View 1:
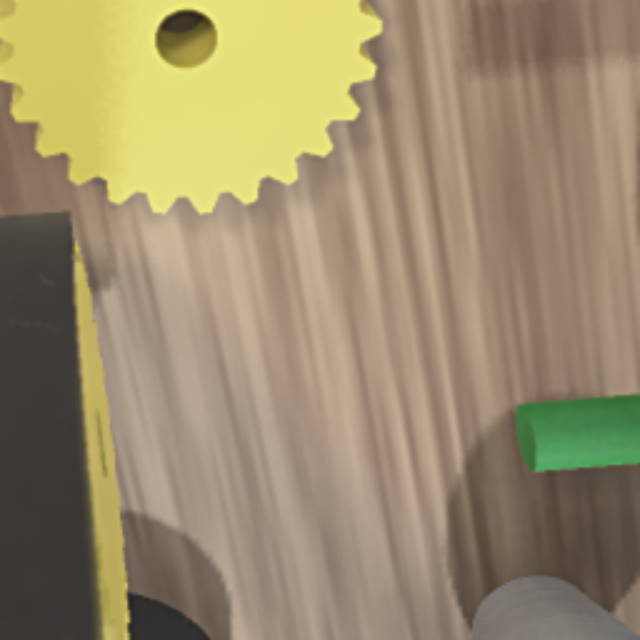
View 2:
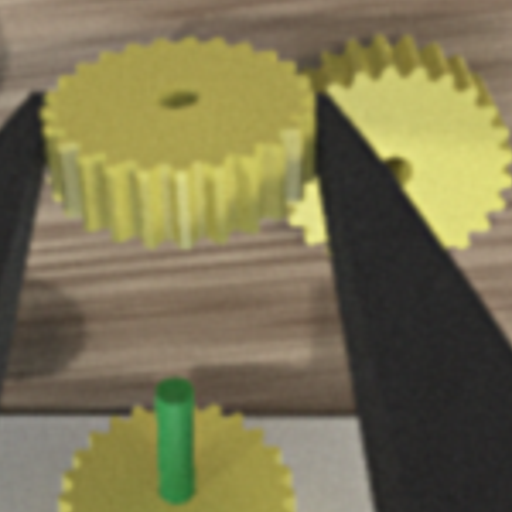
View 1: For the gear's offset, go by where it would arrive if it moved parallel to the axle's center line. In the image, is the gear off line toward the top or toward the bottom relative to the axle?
Toward the top
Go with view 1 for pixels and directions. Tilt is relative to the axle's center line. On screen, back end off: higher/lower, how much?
Lower, 2°
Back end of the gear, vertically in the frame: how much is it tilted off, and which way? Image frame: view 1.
2°, down
